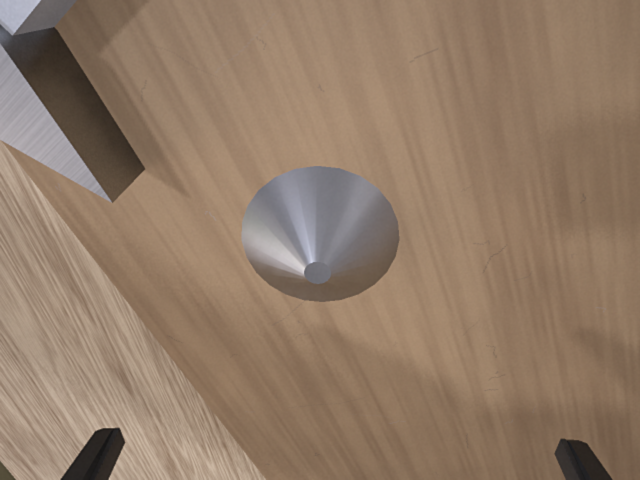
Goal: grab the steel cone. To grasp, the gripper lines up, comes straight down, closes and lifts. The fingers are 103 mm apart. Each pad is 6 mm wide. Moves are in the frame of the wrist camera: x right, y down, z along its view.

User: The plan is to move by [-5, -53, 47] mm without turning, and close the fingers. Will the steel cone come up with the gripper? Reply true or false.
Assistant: false
